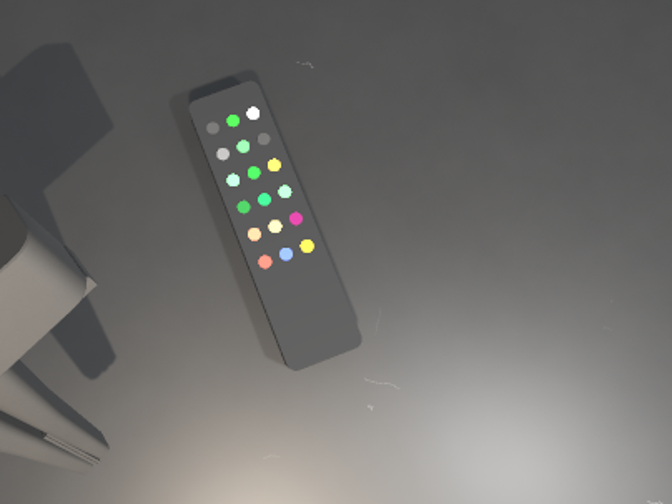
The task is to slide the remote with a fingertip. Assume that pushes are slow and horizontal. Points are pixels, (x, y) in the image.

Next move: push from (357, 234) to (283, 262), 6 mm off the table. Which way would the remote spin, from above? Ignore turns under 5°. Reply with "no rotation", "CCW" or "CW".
CW
